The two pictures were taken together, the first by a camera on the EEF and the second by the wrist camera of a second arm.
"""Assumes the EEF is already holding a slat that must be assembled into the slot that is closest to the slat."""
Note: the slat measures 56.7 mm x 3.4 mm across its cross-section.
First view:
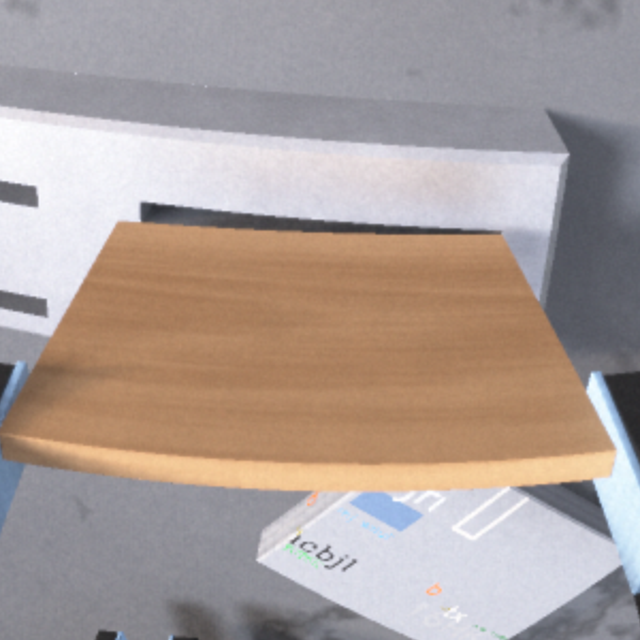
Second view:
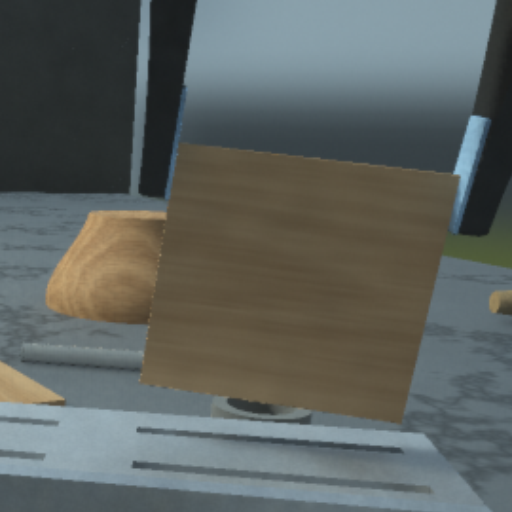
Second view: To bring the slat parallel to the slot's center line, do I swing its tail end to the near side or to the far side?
Near side
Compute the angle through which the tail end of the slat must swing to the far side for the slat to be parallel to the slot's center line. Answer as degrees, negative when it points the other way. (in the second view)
-3.6
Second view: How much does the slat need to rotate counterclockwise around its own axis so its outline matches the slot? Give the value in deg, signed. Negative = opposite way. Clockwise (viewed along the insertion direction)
-0.7
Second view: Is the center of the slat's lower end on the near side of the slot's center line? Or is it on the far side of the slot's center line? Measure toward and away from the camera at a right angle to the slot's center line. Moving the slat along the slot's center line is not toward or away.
Far side
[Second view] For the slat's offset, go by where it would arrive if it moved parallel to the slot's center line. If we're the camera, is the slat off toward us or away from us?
away from us
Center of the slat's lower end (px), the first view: (309, 242)
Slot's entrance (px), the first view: (317, 231)
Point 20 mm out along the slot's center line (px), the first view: (304, 296)
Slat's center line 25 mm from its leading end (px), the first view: (309, 328)
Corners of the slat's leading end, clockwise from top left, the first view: (118, 219), (502, 233), (499, 254), (118, 240)
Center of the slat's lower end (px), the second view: (266, 401)
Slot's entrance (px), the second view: (266, 439)
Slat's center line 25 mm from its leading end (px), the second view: (288, 290)
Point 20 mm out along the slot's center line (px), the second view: (276, 352)
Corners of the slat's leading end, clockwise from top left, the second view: (139, 380), (396, 420), (401, 424), (139, 383)
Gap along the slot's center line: 8.2 mm
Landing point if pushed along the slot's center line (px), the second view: (262, 436)
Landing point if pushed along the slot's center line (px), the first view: (315, 218)
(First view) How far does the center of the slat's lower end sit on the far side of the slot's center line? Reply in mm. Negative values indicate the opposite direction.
-2.1
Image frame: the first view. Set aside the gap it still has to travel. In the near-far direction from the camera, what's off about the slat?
It's too near the camera.
